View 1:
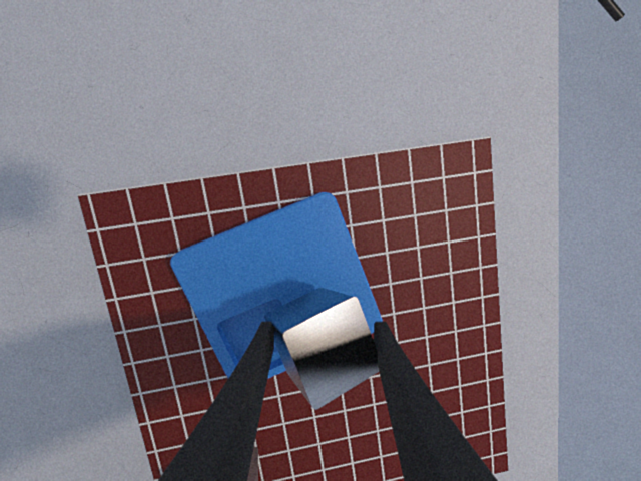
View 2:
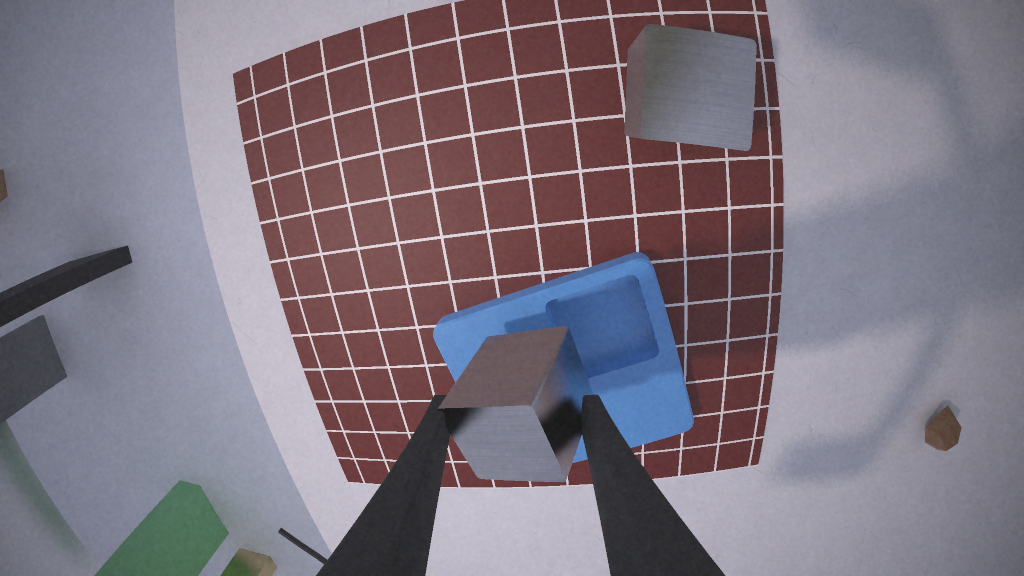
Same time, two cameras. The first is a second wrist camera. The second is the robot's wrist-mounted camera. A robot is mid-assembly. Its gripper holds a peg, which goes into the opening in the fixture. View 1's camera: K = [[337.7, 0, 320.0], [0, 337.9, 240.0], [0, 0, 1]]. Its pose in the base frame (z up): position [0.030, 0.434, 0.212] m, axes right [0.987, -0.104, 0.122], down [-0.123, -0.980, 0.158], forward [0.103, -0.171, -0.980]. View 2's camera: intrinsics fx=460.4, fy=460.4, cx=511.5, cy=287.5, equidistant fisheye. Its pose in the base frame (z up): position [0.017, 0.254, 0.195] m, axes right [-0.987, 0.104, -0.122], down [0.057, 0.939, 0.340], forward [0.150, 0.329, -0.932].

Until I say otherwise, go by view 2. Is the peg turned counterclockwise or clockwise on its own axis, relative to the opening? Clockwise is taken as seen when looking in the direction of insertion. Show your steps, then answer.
Across its leading end, its midline runs from [501, 372] to [582, 364]
Matched to the opening, that would run from [501, 373] to [581, 363]
So it's rolled about 2° clockwise
=> Clockwise
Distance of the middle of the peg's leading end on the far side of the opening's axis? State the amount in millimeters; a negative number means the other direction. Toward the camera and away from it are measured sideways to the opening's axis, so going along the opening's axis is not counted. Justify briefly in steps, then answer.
View 2: leading end at [540, 368], opening at [603, 330]
View 1: leading end at [305, 329], opening at [260, 339]
Let g be the gap along the axis, d the offset away from view 2's camera, and s the offset to the right in view 2
s ≈ -27.5 mm
In view 2 it looks 12.1 mm out along the axis: 0.43 g + 0.89 d + 0.14 s = 12.1
In view 1 it looks -7.3 mm out along the axis: 0.43 g - 0.89 d + 0.17 s = -7.3
Solving: g = 15.5 mm, d = 10.4 mm
=> 10.4
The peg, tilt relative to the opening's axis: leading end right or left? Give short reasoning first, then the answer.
Leading end at [540, 368]
30 mm back along its center line: [516, 417]
If it were straight, that would be at [534, 409]
The difference has a component of 19.0 px left
At about 2.69 px/mm, that's 19.0 / 2.69 = 7.1 mm
Its rear end leans asin(7.1 / 30) = 14° that way, so its leading end points right
=> Right
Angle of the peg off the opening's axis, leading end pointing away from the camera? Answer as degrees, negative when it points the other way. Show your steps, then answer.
Leading end at [540, 368]
30 mm back along its center line: [516, 417]
If it were straight, that would be at [534, 409]
The difference has a component of 10.8 px away from the camera
At about 2.18 px/mm, that's 10.8 / 2.18 = 5.0 mm
Its rear end leans asin(5.0 / 30) = 10° that way, so its leading end points toward the camera
=> -10
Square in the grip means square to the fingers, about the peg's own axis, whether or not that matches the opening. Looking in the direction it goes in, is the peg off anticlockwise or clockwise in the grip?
anticlockwise
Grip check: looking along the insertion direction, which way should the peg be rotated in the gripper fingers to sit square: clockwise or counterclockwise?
Clockwise
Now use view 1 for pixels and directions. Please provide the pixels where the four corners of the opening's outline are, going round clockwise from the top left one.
[214, 324], [279, 296], [305, 354], [243, 381]
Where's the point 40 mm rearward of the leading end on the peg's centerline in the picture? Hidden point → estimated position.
[331, 348]
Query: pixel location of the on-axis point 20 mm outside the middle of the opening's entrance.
[259, 355]
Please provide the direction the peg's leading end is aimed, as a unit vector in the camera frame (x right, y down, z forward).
[-0.34, 0.03, 0.94]
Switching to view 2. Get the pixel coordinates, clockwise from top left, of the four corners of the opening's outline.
[542, 303], [636, 272], [661, 355], [573, 382]
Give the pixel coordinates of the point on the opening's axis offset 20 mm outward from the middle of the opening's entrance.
[606, 351]
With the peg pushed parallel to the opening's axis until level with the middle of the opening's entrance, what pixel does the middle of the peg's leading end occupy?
[542, 351]
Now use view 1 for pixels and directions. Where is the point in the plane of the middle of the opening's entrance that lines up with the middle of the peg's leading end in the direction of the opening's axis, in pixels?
[303, 319]
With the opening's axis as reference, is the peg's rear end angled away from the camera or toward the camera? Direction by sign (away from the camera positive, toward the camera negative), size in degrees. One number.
-10
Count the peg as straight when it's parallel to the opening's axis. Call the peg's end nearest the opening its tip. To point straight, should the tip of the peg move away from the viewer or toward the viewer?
toward
